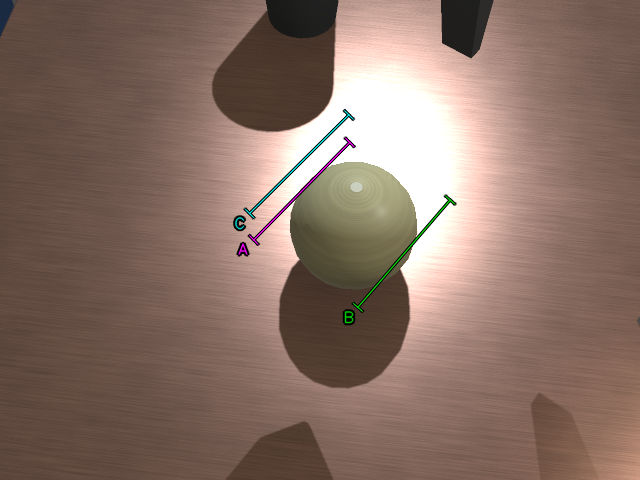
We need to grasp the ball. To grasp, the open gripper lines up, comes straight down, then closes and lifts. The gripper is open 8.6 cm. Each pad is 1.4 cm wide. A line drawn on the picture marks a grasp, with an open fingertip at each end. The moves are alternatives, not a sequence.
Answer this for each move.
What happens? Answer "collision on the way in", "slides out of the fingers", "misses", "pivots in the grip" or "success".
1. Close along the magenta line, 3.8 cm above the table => slides out of the fingers
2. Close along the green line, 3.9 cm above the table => slides out of the fingers
